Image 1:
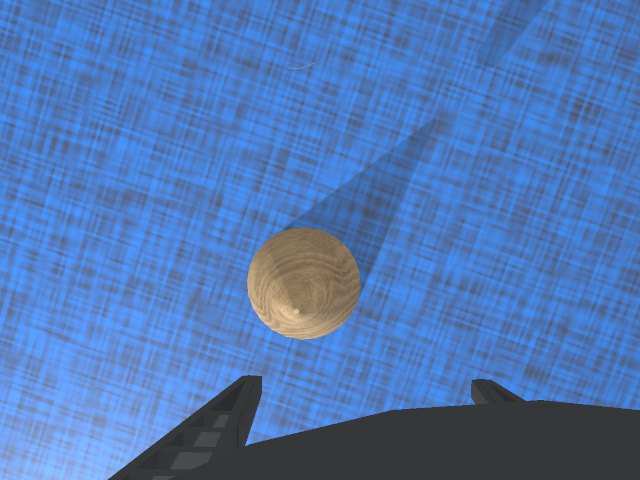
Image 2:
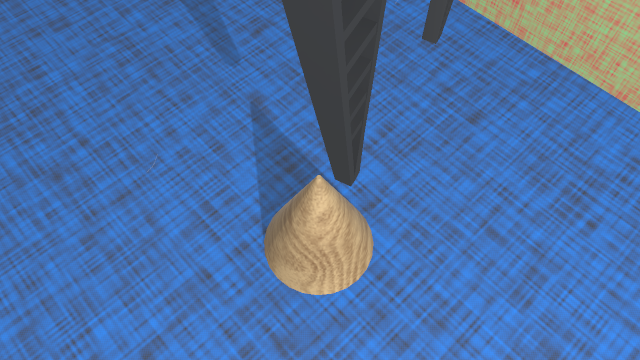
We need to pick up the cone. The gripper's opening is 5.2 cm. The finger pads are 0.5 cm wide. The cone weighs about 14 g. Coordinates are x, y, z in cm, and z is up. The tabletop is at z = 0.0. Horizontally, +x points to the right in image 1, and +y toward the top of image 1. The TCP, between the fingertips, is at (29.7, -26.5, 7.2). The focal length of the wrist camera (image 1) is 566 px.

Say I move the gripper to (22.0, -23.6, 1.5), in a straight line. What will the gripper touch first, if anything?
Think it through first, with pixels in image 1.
Path of the gripper's tip: (366, 386) to (132, 248)
Height above the table: 7.2 cm to 1.5 cm
After 5.4 cm, a finger hits the cone at (308, 308).
Answer: The cone

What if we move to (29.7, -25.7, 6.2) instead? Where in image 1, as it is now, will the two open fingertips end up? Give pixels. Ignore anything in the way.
(266, 343) and (461, 346)

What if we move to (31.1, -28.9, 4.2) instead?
(319, 428) and (489, 431)

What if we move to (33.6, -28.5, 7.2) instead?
(415, 461) and (622, 465)

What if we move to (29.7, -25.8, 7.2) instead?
(262, 357) and (471, 360)

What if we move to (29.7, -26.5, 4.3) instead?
(273, 351) and (446, 354)
